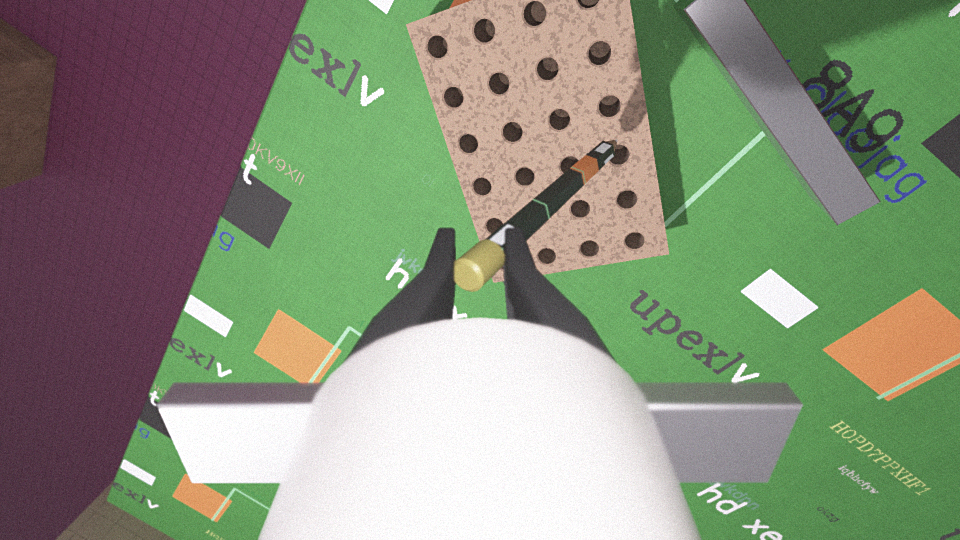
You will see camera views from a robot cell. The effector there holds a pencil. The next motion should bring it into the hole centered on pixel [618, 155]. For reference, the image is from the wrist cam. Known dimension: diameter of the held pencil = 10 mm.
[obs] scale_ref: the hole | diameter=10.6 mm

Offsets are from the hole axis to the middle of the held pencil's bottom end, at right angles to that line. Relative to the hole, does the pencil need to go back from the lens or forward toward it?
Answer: Back from the lens, 11 mm.

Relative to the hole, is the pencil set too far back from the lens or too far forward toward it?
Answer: Too far forward toward the lens, 11 mm.

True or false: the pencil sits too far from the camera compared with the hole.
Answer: False

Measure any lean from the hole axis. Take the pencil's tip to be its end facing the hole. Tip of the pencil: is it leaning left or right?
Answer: Right.

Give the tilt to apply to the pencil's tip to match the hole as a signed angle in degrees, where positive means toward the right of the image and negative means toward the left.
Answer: -16°

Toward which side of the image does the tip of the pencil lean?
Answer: Right
